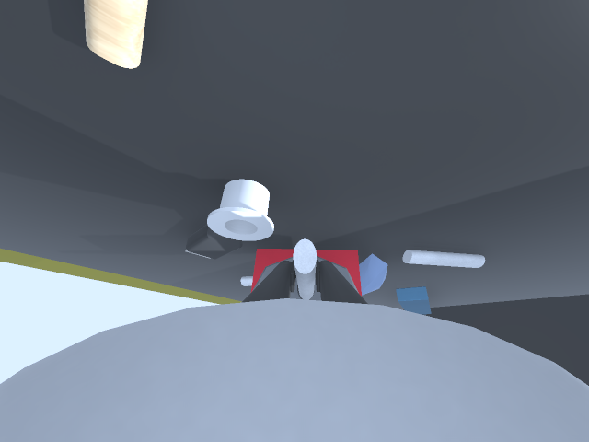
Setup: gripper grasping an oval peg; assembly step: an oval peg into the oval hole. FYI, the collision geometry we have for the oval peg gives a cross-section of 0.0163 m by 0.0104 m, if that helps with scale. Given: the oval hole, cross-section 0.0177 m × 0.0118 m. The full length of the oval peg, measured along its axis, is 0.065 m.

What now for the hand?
It's lined up and straight, so guide it straight in.

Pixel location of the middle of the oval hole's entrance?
(306, 287)

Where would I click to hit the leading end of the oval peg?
(306, 288)

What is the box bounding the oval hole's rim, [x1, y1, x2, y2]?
[297, 275, 314, 301]

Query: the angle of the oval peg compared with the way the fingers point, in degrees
38°

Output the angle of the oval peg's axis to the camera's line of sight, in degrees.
12°

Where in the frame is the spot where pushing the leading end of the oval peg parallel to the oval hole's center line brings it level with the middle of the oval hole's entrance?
(306, 288)
